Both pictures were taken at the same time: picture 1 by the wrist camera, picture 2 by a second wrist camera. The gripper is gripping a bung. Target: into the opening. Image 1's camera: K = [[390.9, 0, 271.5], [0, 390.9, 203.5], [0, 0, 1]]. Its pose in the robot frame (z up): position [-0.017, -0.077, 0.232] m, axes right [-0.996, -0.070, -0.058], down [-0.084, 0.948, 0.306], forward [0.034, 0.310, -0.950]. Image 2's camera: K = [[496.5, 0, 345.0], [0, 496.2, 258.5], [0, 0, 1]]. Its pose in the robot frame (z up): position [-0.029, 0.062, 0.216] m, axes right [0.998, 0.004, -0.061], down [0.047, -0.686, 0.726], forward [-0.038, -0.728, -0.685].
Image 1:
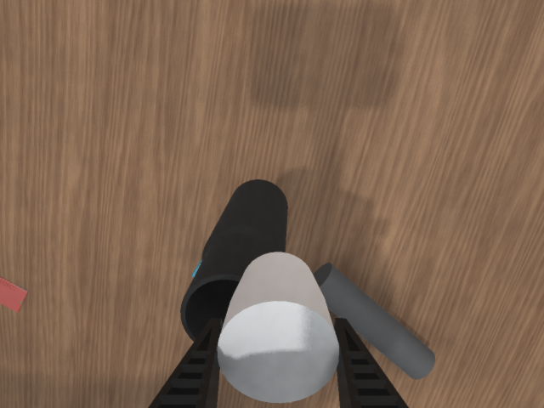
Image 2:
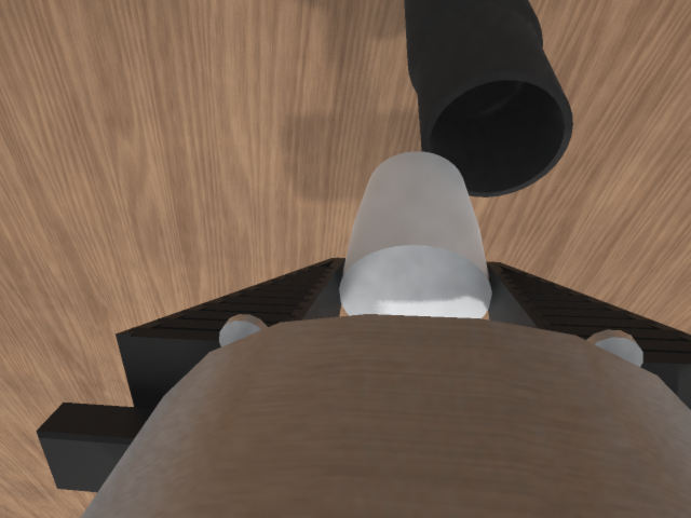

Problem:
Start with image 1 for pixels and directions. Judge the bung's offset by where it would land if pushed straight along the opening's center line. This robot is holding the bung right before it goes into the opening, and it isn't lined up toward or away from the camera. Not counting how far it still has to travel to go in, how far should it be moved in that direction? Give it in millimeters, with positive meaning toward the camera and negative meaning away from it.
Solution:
-16 mm
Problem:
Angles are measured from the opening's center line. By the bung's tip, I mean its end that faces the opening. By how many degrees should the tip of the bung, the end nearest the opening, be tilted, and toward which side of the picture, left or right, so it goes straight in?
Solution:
3° to the right
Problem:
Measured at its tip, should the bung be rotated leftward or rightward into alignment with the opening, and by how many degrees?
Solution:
Rightward, 3°
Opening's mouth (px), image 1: (227, 317)
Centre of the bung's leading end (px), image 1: (277, 284)
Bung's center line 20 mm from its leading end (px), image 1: (278, 322)
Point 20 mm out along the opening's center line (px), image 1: (215, 358)
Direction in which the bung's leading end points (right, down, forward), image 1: [0.01, -0.31, 0.95]
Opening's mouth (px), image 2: (495, 141)
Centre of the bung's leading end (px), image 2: (415, 191)
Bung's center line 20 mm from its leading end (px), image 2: (414, 251)
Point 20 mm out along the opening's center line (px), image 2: (510, 200)
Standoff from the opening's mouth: 0.1 cm
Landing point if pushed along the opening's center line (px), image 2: (415, 190)
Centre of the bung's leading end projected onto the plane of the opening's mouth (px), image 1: (278, 283)
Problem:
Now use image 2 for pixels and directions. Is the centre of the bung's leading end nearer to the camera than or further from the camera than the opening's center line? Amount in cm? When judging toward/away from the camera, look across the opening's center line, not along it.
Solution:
Further, 1.0 cm
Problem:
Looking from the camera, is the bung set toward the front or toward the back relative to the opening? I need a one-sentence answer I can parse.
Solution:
It is set toward the back.
